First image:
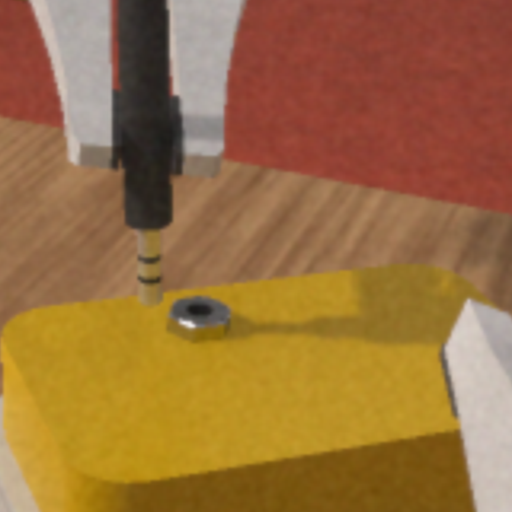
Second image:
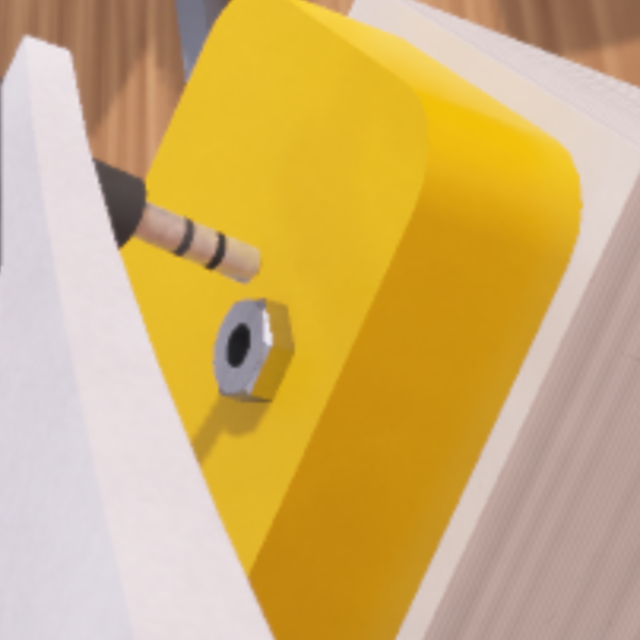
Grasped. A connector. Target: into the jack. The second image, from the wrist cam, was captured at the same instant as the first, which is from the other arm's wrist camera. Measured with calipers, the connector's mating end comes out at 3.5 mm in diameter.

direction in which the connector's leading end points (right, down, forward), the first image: [-0.03, 0.82, 0.57]
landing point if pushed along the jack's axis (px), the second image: (273, 274)
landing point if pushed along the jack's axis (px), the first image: (150, 315)
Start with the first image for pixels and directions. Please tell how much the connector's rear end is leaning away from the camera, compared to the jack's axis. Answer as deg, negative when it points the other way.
-3
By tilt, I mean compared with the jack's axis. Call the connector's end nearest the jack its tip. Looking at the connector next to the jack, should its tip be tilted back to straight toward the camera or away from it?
Its tip should be tilted back toward the camera.
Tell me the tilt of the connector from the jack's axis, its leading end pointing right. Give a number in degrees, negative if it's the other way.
3
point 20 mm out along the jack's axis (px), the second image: (51, 288)
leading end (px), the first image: (150, 302)
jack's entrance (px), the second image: (238, 345)
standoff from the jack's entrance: 2.1 mm
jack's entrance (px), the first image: (199, 310)
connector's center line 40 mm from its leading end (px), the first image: (143, 49)
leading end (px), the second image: (253, 267)
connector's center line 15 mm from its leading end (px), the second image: (116, 209)
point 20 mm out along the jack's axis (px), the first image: (206, 188)
